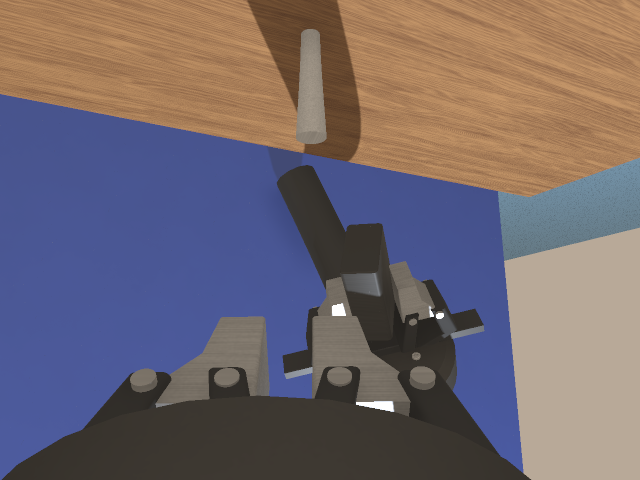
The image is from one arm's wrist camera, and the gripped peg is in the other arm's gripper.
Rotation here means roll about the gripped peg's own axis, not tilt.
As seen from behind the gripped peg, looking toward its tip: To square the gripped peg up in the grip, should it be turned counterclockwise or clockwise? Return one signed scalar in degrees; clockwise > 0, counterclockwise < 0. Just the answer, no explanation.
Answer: 18
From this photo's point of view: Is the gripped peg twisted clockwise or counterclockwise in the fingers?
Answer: clockwise
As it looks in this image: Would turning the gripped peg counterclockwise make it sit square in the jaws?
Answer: yes
